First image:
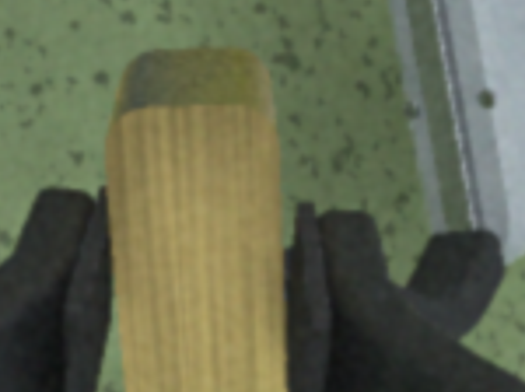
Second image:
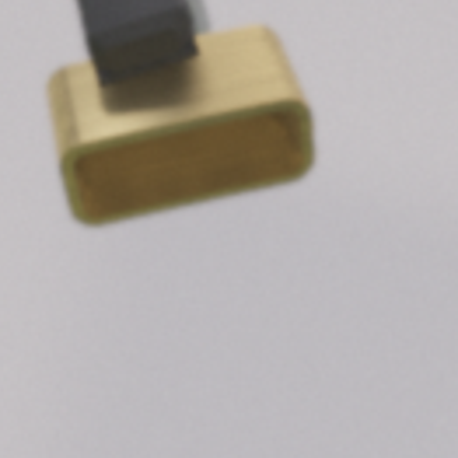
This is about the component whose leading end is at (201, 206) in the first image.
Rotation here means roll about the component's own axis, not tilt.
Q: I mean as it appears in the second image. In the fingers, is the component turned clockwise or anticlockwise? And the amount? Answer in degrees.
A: Clockwise, 6.9°
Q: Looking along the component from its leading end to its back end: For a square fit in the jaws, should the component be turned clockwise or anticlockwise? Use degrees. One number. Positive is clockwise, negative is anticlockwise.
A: -6.9
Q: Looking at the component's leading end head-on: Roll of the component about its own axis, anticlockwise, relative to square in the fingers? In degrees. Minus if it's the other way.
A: -6.9
